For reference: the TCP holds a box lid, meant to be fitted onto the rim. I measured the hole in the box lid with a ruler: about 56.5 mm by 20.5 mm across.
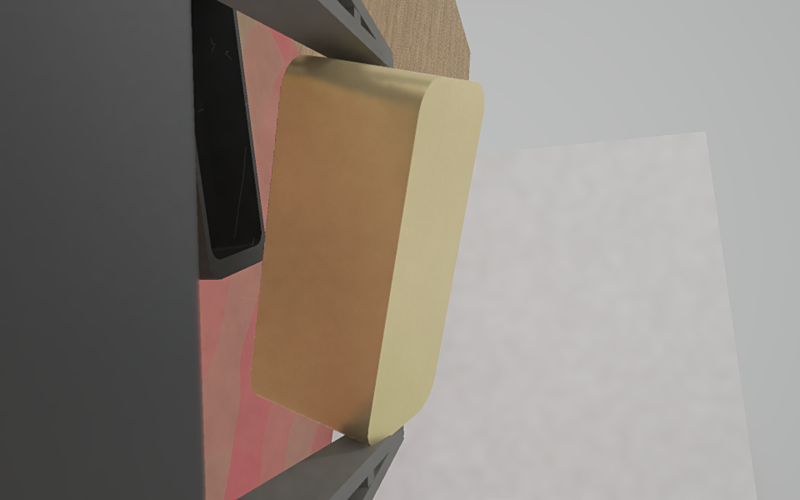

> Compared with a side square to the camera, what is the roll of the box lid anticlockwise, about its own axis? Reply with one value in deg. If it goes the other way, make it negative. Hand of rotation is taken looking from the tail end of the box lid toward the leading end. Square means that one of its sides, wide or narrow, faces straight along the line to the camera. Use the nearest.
18
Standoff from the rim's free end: 11.5 mm
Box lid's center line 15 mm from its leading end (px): (378, 251)
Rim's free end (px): (221, 114)
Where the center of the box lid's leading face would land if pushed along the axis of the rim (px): (252, 232)
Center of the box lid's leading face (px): (308, 230)

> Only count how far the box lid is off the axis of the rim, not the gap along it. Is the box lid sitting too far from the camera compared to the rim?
Yes

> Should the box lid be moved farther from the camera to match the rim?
No

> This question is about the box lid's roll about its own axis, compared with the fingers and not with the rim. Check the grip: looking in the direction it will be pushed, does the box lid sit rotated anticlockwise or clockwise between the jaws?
It sits rotated anticlockwise between the jaws.

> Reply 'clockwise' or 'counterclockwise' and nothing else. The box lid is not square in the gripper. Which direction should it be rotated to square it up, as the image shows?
clockwise

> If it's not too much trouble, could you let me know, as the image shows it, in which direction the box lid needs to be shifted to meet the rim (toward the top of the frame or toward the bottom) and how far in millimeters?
Toward the top of the frame, 21.6 mm

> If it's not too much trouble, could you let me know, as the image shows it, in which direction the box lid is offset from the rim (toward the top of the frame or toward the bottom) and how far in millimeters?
Toward the bottom of the frame, 21.6 mm

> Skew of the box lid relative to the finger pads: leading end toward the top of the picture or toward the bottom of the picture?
Up

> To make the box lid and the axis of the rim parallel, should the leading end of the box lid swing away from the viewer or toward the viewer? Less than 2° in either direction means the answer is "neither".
Toward
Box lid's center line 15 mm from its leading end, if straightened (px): (385, 226)
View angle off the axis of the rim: 58°

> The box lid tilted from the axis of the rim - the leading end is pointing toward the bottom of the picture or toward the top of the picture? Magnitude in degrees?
Up, 15°

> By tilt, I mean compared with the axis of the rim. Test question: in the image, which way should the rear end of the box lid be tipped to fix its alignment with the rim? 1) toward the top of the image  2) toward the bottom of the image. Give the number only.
1

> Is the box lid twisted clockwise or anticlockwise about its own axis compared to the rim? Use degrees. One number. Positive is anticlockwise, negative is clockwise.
-1
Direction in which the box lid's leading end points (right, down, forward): [-0.87, -0.26, 0.42]
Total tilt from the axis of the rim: 19°
